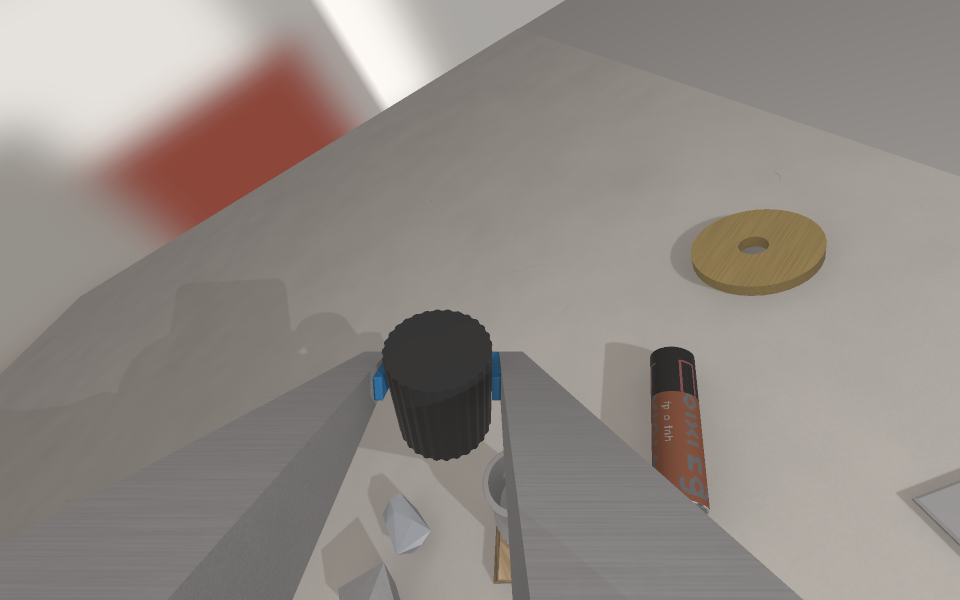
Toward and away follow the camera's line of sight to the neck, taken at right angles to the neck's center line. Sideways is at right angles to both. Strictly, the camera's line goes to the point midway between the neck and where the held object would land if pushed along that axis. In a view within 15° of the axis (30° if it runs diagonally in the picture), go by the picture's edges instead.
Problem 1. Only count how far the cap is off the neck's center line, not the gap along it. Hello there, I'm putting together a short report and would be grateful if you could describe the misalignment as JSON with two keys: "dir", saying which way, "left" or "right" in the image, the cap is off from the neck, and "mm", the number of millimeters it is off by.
{"dir": "left", "mm": 7.4}

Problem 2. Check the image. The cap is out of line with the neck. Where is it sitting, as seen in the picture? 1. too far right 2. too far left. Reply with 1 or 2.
2

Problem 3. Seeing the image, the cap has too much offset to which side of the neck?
The left

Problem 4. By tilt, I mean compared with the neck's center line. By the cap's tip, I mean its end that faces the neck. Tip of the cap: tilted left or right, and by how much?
Left by 14°

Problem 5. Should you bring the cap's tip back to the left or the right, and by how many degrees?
The right, 14°

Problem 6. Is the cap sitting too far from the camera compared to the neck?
Yes
